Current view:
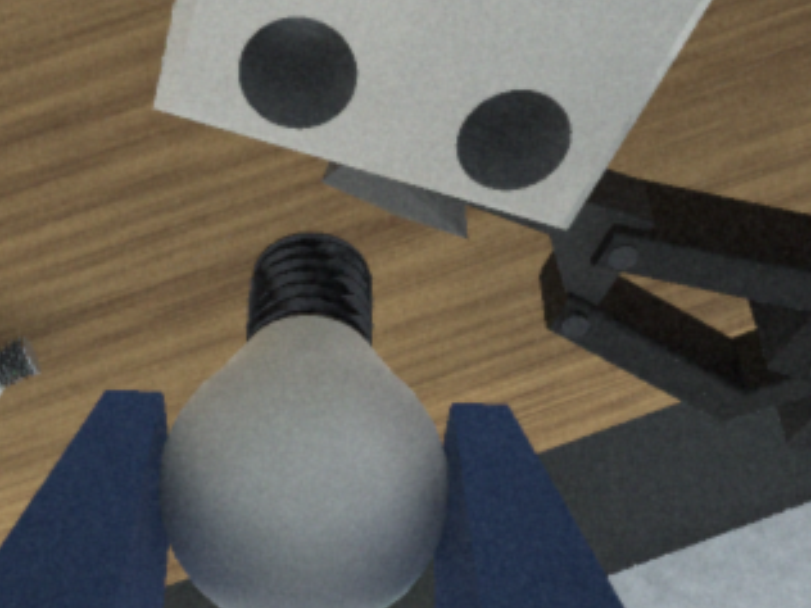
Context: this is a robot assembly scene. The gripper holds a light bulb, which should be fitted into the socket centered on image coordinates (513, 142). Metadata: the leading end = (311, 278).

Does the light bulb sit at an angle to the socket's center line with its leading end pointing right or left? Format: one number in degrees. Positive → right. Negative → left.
0
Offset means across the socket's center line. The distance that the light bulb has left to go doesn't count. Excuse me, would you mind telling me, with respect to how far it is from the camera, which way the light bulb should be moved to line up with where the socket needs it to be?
Farther from the camera
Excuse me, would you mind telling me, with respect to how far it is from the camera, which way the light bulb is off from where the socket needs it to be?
Too near the camera
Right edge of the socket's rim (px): (571, 136)
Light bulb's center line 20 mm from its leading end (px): (306, 407)
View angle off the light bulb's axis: 40 deg
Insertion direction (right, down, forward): [0.03, -0.80, 0.59]
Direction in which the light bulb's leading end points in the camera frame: [0.03, -0.80, 0.59]
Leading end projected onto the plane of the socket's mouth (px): (317, 121)
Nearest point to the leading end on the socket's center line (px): (537, 299)
